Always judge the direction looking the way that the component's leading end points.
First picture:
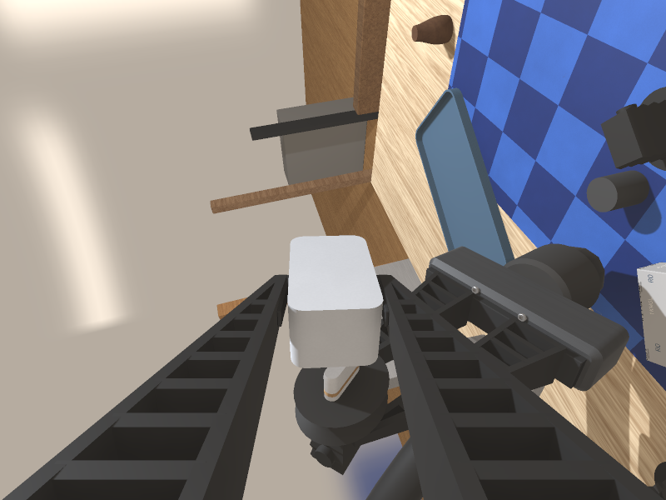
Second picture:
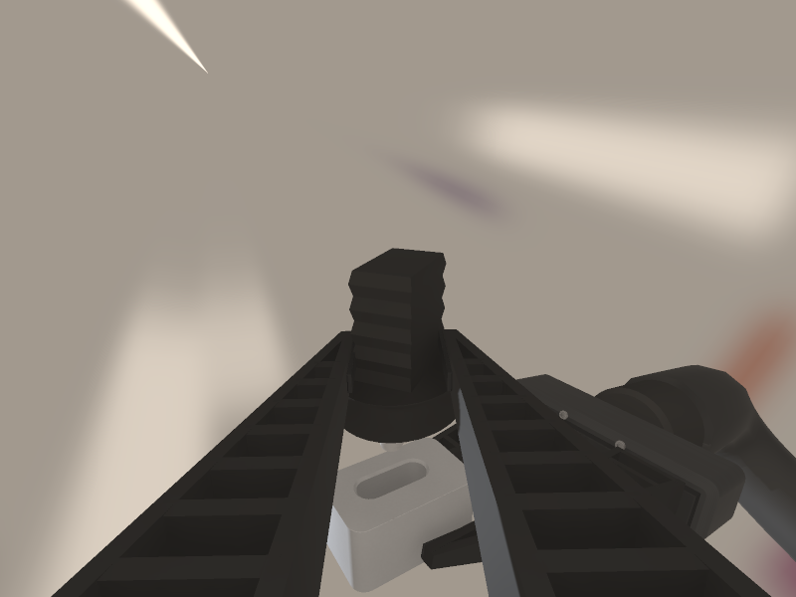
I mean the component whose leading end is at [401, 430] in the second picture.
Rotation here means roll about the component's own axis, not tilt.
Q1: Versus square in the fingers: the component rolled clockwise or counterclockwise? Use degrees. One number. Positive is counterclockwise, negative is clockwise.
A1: -23
